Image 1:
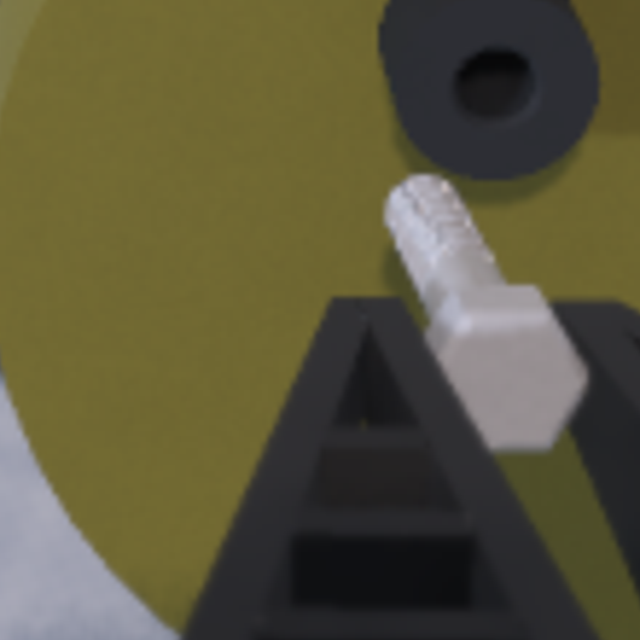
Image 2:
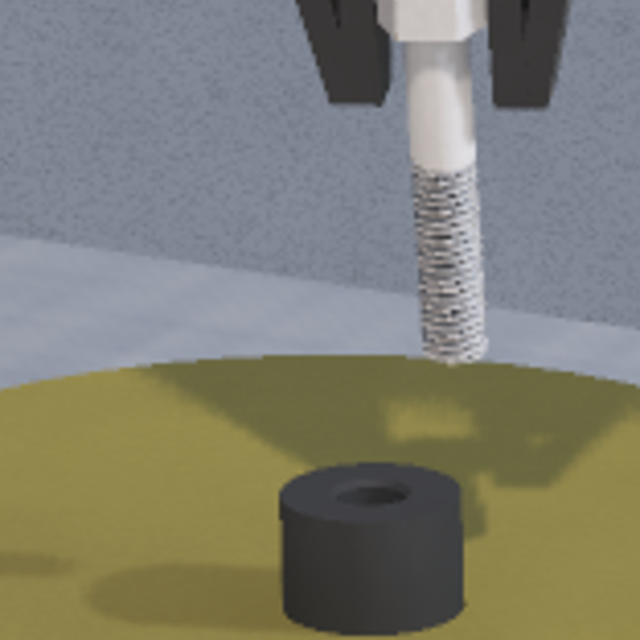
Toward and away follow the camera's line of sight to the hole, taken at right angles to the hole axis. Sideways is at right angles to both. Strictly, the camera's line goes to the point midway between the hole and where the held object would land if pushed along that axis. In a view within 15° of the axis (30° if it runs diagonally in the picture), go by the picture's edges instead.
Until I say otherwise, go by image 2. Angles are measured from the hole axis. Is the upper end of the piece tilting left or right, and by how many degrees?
Left, 1.9 degrees
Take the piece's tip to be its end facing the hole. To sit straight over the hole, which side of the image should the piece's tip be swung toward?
Left
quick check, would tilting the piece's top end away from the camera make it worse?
no
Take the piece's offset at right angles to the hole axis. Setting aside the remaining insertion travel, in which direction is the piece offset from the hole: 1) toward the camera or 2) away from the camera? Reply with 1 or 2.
2
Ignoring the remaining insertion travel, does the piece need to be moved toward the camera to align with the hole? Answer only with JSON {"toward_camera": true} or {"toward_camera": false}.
{"toward_camera": true}
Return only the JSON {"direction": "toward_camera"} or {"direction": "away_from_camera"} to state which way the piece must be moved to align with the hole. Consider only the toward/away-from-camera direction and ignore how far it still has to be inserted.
{"direction": "toward_camera"}
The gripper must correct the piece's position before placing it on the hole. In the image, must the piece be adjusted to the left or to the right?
To the left
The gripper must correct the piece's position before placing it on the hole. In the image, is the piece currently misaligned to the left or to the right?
To the right
